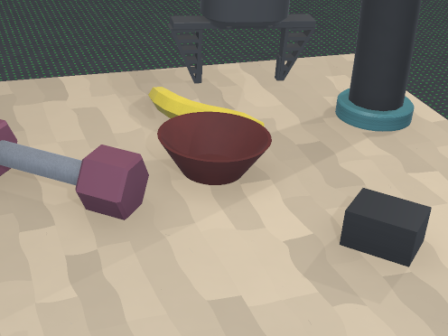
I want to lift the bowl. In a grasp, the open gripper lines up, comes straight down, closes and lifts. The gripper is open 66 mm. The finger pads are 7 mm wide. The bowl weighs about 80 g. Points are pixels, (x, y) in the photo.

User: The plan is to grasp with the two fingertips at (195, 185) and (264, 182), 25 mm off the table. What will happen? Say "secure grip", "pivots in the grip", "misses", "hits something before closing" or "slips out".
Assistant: misses
